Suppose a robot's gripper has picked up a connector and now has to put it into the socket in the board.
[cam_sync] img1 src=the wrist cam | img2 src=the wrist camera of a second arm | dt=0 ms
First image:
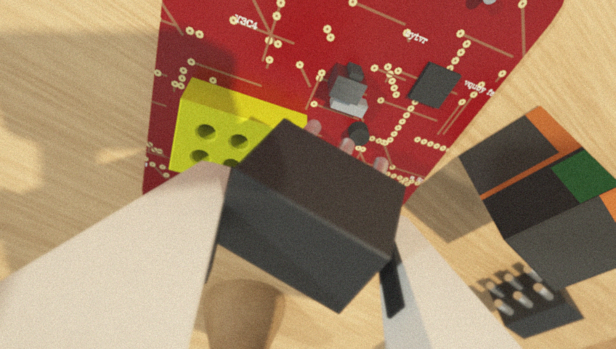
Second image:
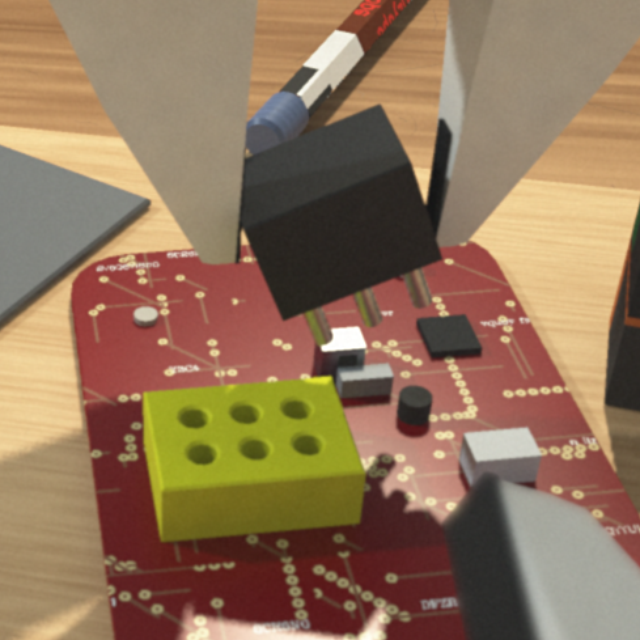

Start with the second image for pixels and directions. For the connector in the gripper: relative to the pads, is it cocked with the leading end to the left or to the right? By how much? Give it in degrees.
right, 21°
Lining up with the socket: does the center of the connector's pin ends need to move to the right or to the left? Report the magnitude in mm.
left, 16.0 mm
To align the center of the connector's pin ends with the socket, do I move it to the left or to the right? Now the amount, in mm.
left, 16.0 mm
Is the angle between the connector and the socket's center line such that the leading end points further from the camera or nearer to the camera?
further
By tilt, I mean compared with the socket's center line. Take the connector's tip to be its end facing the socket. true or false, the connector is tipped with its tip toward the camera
false
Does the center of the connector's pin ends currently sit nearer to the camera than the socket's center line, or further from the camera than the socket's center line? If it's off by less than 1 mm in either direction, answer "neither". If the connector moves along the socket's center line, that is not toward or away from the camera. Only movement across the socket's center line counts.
further
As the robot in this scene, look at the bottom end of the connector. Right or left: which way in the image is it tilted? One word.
right
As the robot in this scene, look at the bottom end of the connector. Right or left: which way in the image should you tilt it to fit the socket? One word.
left
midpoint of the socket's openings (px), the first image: [235, 155]
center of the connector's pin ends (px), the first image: [339, 158]
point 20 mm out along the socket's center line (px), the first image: [221, 214]
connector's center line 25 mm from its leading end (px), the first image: [298, 234]
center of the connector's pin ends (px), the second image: [366, 304]
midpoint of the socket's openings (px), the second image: [250, 429]
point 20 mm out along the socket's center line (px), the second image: [256, 325]
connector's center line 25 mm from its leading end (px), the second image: [320, 182]
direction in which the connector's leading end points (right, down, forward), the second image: [0.37, 0.70, 0.61]
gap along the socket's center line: 10.2 mm
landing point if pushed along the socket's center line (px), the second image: [360, 354]
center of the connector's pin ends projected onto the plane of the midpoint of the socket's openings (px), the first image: [336, 132]
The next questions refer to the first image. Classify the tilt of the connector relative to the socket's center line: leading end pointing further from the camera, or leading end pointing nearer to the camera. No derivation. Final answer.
further
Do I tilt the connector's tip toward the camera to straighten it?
Yes.
